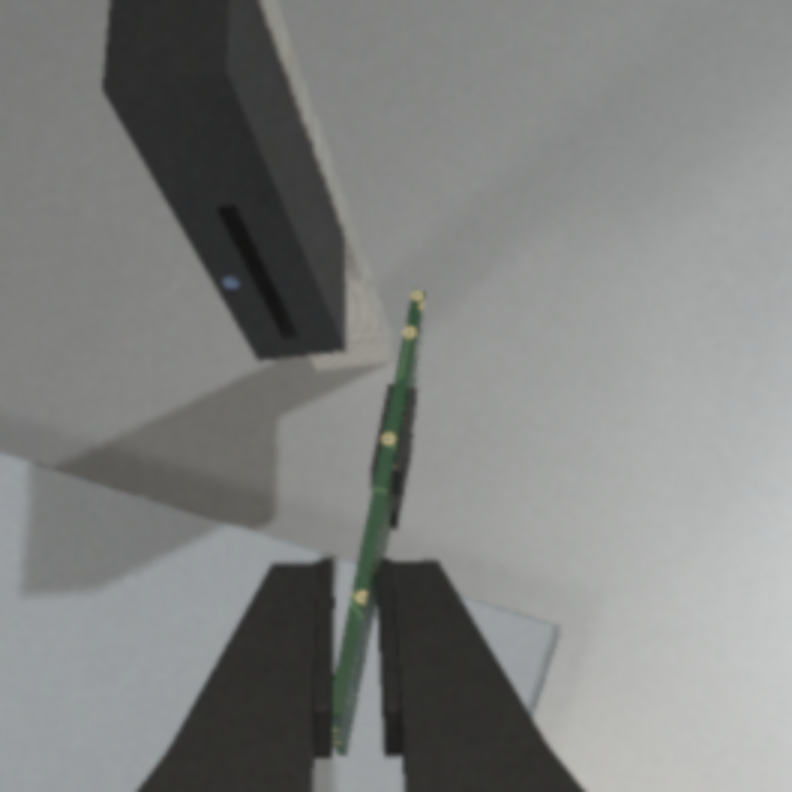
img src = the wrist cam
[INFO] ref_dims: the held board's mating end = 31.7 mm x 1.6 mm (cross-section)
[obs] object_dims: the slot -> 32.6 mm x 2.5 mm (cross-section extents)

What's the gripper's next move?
Tilt the held board's tail end 12 deg right and 3 deg to the near side, pivoting on its tip. Turn it 11 deg counterclockwise, as seen from its tail end. Move the held board 19.8 mm left and 1.3 mm to the near side. Then push it straight in.
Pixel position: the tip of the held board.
[414, 349]
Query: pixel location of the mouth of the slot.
[261, 277]
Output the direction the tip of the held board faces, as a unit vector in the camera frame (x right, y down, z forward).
[0.19, -0.92, 0.34]
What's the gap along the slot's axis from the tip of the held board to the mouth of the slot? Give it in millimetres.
10.0 mm
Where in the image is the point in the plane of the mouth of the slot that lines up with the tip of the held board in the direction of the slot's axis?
[412, 282]
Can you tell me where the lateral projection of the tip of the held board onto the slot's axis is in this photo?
[259, 345]
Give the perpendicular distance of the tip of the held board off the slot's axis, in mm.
19.8
